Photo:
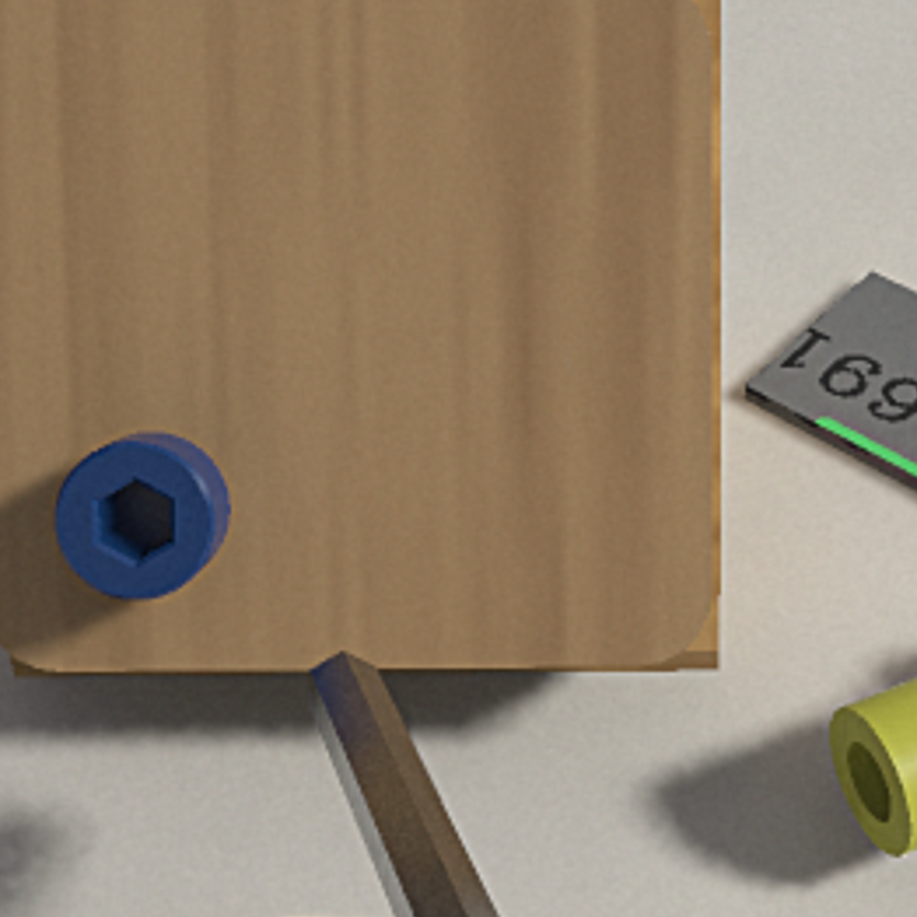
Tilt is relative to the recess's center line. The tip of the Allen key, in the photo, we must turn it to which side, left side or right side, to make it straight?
right
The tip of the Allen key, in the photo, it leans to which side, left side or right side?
left
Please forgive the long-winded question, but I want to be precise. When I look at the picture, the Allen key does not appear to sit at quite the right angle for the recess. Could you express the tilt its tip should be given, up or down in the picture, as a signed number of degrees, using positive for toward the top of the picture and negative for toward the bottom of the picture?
-12°
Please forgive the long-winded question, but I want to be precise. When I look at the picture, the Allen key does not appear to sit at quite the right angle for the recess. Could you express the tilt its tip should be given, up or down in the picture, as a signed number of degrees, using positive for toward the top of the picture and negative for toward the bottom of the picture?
-12°
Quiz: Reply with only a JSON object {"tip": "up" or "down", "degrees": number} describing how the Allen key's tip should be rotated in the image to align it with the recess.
{"tip": "down", "degrees": 12}
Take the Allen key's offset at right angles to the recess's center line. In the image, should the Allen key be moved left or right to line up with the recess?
Left
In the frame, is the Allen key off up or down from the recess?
down
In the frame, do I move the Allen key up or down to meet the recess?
up
